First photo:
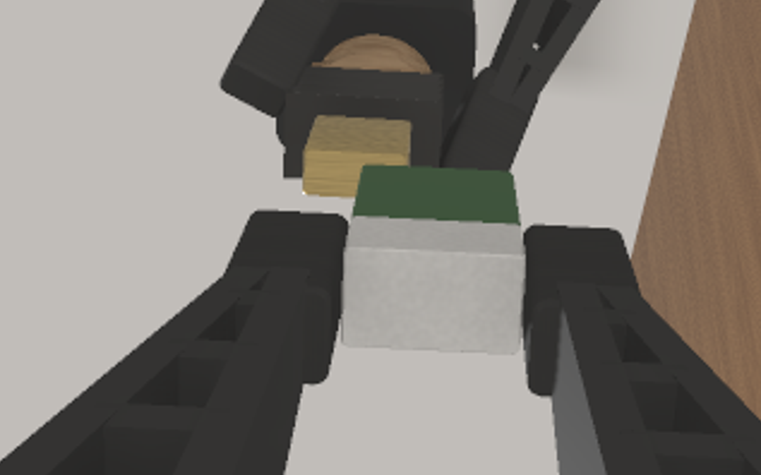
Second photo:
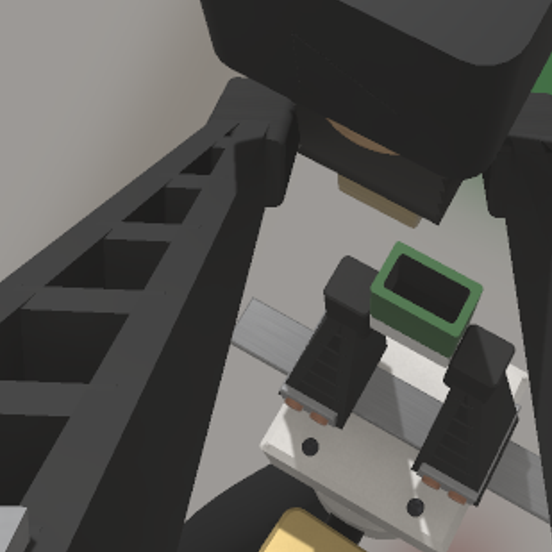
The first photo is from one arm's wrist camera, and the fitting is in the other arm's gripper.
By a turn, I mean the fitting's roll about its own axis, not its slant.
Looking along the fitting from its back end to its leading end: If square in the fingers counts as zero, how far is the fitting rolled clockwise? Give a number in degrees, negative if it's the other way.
26

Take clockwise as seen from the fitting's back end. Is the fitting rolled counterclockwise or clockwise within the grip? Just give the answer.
clockwise

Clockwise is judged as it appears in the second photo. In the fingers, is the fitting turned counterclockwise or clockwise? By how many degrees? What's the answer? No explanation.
26 deg clockwise
